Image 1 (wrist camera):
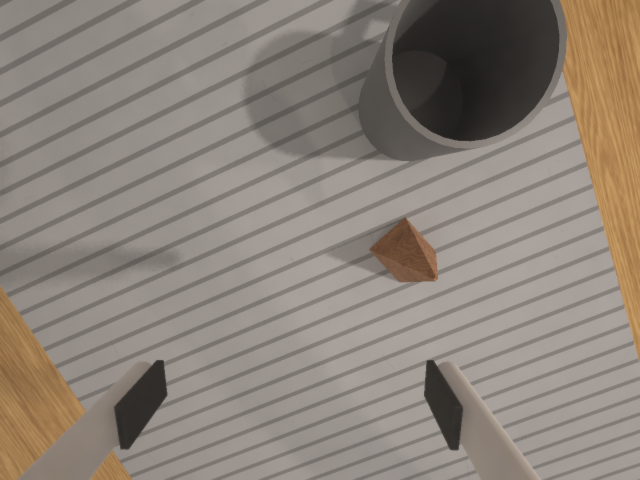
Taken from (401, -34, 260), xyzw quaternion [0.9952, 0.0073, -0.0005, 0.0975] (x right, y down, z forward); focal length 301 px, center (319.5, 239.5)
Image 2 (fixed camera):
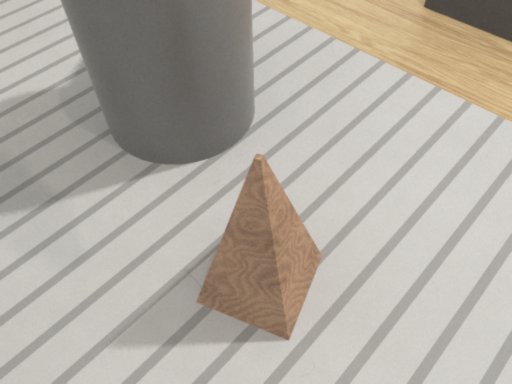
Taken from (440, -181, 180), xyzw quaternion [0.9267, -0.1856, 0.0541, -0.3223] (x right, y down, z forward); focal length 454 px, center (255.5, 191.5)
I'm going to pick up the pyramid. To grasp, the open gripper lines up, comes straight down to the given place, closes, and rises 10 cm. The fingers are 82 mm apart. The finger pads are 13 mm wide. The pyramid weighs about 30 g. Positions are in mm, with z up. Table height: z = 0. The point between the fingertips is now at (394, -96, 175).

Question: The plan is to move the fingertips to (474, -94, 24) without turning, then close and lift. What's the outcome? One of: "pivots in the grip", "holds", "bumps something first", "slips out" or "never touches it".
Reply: holds

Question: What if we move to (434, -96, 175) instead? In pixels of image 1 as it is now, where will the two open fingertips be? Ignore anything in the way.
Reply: (289, 379) and (548, 379)

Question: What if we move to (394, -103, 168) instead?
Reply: (177, 383) and (416, 384)

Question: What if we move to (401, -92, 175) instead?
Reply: (187, 367) and (447, 367)

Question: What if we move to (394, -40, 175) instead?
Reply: (149, 200) and (440, 200)
